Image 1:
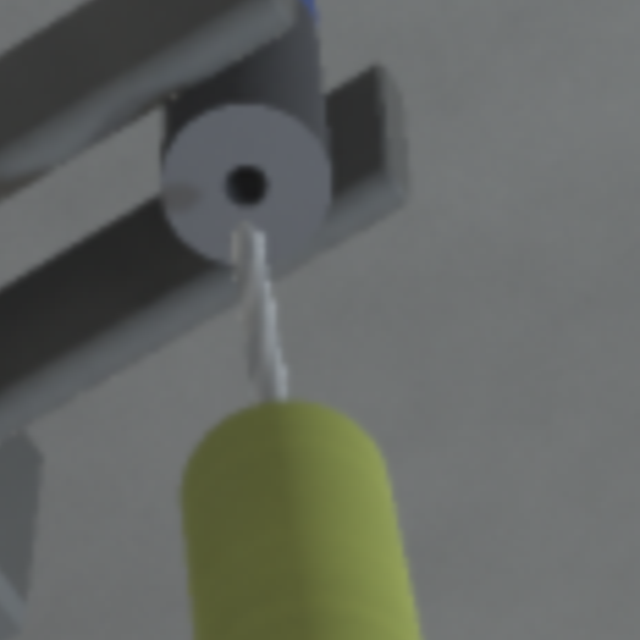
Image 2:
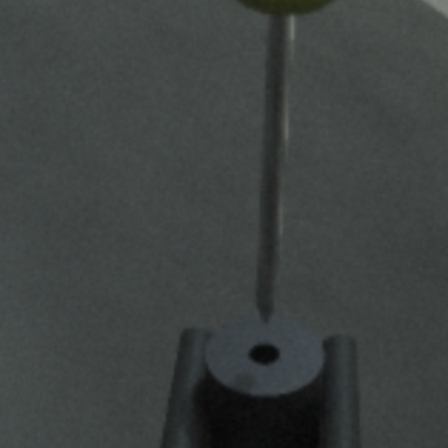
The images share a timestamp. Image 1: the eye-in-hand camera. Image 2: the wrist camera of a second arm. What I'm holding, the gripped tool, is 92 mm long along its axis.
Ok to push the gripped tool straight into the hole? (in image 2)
Yes. It's lined up and straight, so push it straight in.

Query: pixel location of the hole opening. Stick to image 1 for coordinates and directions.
(246,186)

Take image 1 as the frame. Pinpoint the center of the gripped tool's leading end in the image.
(243,221)

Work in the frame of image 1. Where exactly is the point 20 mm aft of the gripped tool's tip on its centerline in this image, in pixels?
(264,364)

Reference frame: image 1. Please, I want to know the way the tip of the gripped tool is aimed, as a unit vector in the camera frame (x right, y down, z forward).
[-0.10, -0.55, 0.83]

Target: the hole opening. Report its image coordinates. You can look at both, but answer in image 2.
(264,354)

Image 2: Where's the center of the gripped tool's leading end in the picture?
(265,323)

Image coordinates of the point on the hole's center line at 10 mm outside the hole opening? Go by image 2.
(264,282)

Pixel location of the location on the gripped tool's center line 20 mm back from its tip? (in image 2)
(274,148)

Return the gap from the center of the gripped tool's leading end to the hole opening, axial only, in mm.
4.9 mm

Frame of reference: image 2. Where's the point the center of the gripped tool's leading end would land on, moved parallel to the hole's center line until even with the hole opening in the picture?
(265,357)

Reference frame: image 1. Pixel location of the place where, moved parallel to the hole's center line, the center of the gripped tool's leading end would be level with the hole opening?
(242,190)
